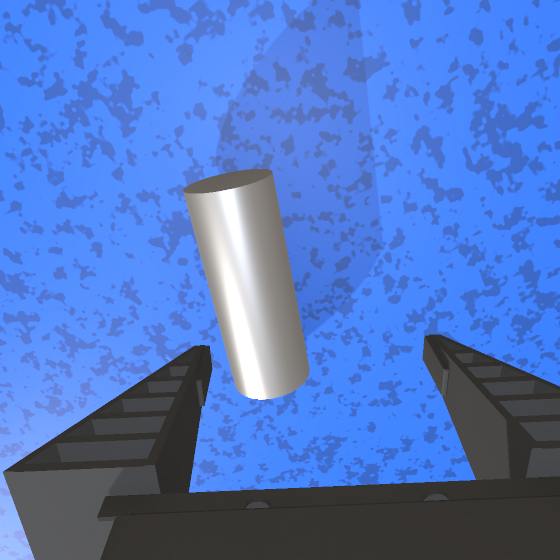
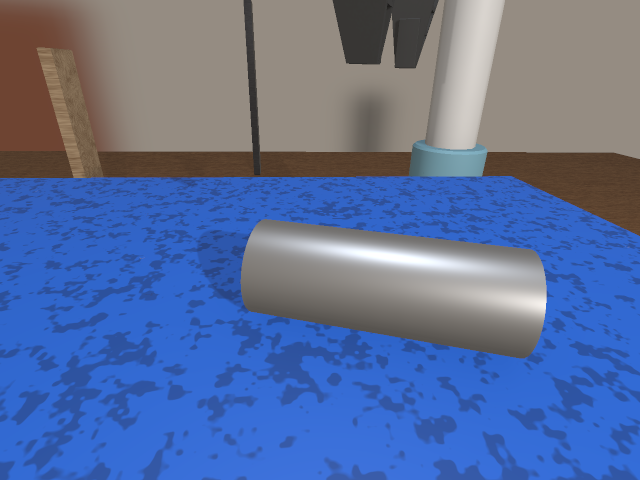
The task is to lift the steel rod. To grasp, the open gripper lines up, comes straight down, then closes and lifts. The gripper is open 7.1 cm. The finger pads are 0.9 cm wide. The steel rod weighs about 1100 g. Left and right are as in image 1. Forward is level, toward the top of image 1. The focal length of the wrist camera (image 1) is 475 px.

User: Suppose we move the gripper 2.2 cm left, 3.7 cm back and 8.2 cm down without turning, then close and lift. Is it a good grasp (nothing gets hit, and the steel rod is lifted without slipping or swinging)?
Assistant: No

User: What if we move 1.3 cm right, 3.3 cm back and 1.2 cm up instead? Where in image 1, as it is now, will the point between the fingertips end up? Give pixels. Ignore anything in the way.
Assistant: (355, 455)

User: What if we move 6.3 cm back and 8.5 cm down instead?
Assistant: (300, 367)

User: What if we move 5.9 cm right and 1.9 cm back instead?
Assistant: (482, 396)

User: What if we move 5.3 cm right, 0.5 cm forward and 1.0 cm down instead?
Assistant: (466, 324)

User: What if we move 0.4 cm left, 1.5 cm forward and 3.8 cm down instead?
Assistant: (301, 269)

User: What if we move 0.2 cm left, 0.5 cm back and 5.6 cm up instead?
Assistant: (327, 499)

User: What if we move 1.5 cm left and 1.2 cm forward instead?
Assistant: (272, 320)

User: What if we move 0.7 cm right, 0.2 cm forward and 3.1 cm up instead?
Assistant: (351, 406)
